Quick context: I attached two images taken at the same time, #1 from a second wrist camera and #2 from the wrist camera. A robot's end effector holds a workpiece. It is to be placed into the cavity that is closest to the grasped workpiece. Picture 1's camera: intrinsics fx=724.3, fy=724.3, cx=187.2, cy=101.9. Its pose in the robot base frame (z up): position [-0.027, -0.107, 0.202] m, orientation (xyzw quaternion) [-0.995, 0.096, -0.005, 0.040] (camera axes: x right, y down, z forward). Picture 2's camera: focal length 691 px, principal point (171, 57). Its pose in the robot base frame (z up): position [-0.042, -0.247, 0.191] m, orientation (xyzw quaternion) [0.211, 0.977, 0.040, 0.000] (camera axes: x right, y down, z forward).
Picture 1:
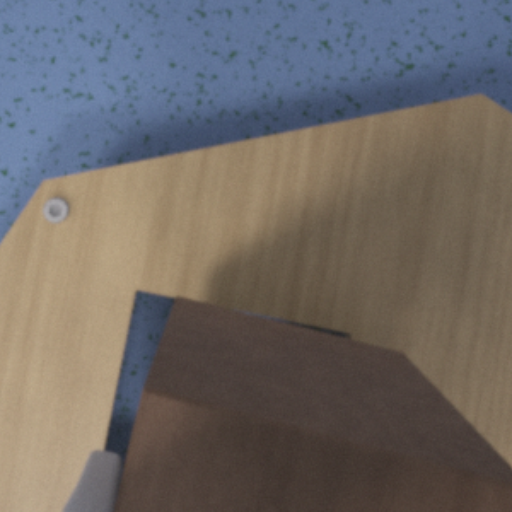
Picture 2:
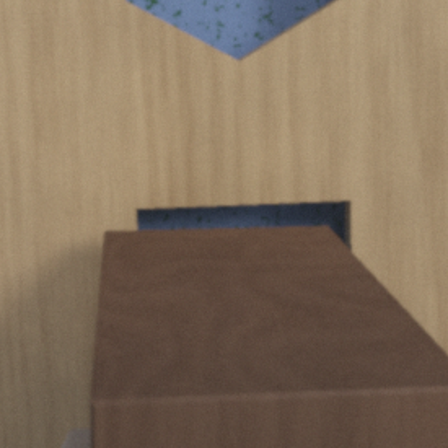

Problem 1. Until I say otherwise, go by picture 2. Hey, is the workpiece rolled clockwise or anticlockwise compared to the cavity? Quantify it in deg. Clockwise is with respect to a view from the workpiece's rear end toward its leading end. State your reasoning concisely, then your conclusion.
Across its leading end, its midline runs from (107, 339) to (322, 332)
Matched to the cavity, that would run from (107, 343) to (322, 329)
So it's rolled about 2° clockwise
So: clockwise, 2°
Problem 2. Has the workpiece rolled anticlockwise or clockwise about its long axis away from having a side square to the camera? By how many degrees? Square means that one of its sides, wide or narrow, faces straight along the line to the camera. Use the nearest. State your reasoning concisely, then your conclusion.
Across its leading end, its midline runs from (107, 339) to (322, 332)
Square to the camera, that would run from (111, 368) to (319, 304)
So it's rolled about 16° clockwise
So: clockwise, 16°
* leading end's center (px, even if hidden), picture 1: (262, 438)
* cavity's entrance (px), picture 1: (222, 423)
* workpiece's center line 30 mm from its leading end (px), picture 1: (271, 500)
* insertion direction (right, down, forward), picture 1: [0.00, 0.08, 1.00]
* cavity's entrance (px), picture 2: (246, 308)
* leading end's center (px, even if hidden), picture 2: (216, 336)
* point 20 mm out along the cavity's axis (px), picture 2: (257, 349)
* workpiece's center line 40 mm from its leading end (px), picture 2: (247, 444)
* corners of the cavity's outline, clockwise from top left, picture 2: (135, 208), (350, 200), (353, 406), (143, 415)
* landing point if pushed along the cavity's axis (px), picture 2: (213, 317)
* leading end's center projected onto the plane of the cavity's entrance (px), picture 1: (258, 422)
